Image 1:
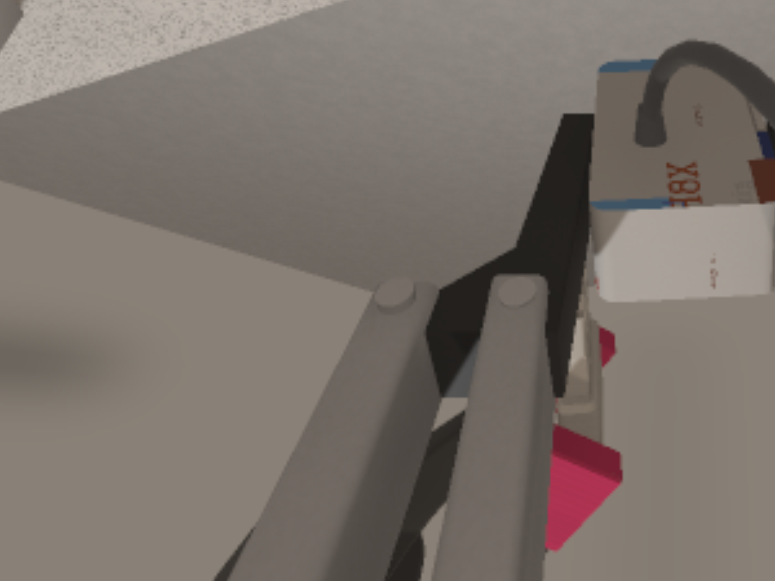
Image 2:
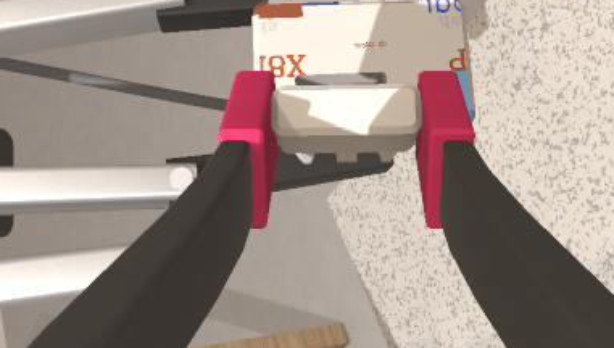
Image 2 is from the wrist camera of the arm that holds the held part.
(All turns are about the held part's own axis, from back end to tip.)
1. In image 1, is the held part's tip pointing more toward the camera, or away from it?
Toward
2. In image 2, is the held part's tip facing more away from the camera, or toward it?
Away
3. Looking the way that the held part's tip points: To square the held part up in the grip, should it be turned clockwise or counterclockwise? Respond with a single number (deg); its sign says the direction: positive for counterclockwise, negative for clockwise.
-1.0
